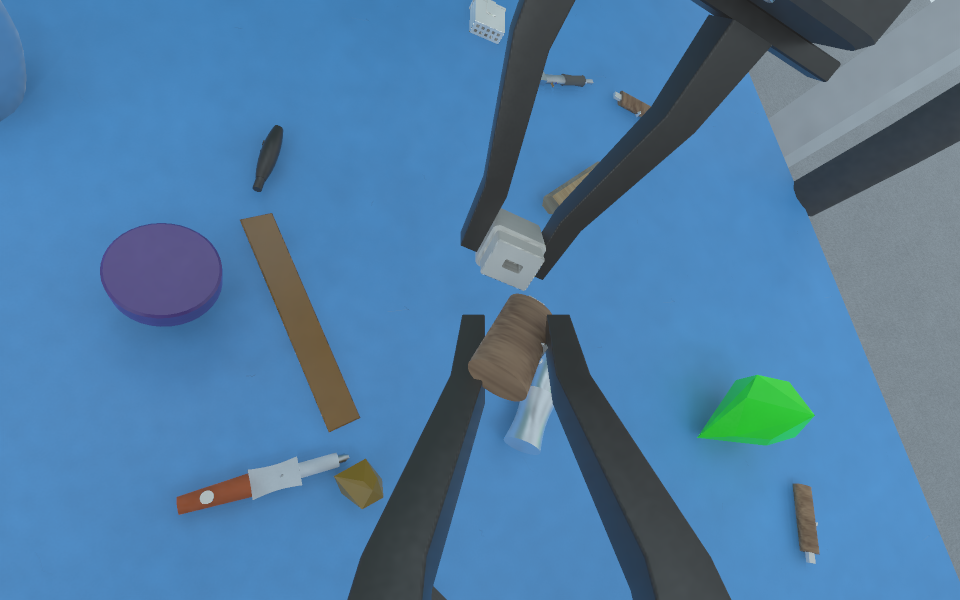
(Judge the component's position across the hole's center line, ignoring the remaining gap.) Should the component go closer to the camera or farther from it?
Closer
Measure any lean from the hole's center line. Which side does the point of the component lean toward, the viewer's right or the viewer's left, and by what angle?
The viewer's right, 15°
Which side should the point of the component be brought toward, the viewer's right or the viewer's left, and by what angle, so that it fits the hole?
The viewer's left, 15°
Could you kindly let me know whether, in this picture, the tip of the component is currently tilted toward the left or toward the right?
The tip is tilted toward the right.
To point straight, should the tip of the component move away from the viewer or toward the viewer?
toward
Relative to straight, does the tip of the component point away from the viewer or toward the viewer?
away
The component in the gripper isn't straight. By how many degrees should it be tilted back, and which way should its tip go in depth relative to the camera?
14°, tip toward the camera
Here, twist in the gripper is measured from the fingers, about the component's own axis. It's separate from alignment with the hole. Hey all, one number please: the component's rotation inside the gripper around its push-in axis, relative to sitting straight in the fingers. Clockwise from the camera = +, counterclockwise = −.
28°
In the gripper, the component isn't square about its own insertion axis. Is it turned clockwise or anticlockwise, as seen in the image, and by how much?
clockwise, 28°
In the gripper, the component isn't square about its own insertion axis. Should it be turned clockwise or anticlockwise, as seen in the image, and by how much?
anticlockwise, 28°
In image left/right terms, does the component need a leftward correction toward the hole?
Yes
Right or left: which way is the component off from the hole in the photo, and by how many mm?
Right, 5.1 mm
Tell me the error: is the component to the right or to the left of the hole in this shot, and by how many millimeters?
To the right, 5.1 millimeters
